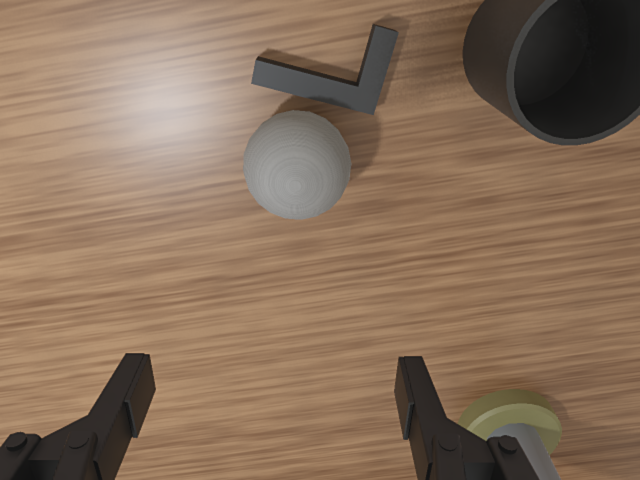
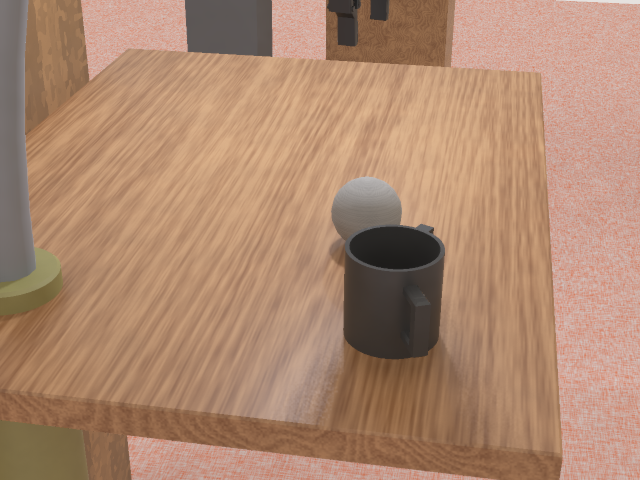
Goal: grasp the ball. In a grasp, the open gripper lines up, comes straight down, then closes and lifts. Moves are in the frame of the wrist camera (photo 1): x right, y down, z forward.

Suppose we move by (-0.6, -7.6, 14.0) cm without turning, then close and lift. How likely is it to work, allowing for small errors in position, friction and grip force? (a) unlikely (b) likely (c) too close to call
c

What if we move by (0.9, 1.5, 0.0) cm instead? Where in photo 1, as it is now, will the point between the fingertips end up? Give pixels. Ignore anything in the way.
(302, 420)

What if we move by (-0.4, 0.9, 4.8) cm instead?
(276, 362)

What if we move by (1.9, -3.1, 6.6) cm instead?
(330, 264)

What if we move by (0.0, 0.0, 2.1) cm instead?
(280, 356)
